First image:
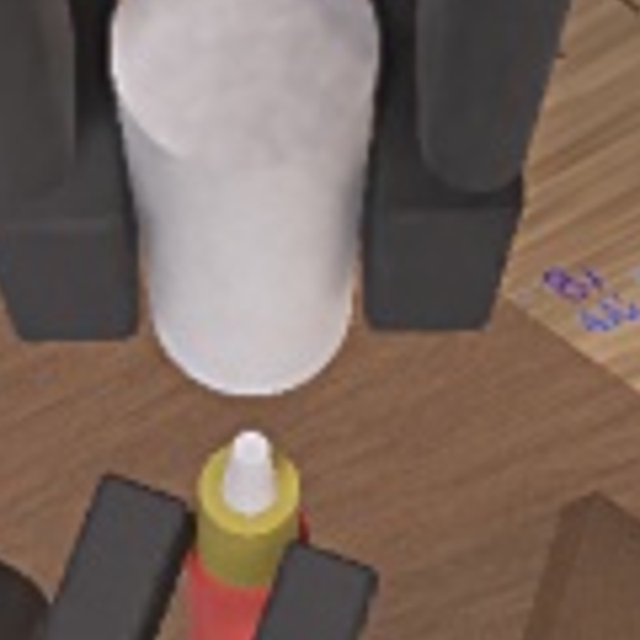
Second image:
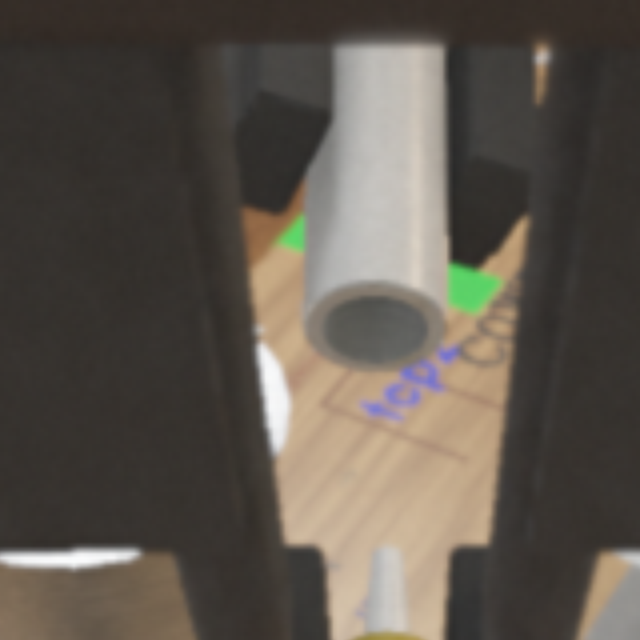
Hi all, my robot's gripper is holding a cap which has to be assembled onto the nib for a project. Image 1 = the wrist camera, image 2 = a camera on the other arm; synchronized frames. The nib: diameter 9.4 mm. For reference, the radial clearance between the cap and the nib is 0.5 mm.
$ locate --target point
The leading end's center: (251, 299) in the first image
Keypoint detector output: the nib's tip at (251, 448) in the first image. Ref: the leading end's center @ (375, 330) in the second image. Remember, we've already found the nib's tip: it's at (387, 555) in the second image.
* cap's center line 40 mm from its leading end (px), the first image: (245, 79)
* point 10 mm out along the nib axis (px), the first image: (252, 408)
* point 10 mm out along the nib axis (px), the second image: (386, 465)
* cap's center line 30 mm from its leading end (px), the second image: (376, 86)
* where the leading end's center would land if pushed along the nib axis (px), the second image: (375, 567)
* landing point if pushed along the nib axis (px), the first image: (246, 425)
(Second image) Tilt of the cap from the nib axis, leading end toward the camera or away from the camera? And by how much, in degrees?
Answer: away, 4 degrees
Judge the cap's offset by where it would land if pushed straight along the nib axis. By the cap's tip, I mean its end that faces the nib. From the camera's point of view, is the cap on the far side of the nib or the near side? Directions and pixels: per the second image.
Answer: The far side
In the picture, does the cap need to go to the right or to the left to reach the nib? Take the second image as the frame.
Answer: It needs to go to the right.
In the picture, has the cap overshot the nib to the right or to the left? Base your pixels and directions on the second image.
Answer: It has overshot to the left.
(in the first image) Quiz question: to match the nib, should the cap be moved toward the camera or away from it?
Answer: Toward it
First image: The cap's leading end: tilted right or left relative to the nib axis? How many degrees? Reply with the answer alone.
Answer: right, 1 degree
